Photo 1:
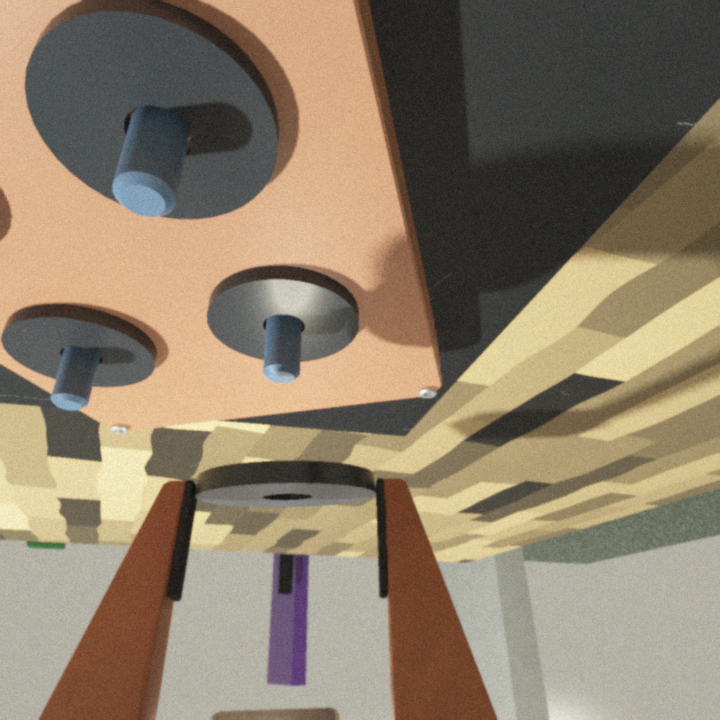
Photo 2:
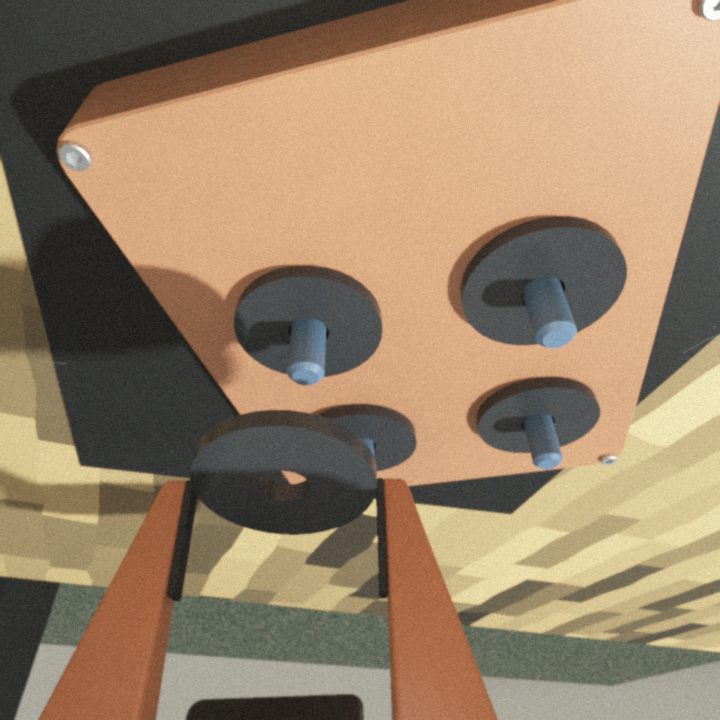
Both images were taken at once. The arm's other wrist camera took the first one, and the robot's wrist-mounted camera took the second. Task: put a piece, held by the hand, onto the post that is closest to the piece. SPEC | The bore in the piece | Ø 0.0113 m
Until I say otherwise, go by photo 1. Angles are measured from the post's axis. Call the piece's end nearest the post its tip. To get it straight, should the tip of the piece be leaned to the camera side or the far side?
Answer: Lean it 8° to the far side.
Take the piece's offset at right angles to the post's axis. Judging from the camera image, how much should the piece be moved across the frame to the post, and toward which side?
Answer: 2.8 mm toward the left
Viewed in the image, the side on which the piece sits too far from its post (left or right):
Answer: Right
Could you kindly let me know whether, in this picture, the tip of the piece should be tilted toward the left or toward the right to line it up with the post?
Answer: The tip should be tilted toward the right.
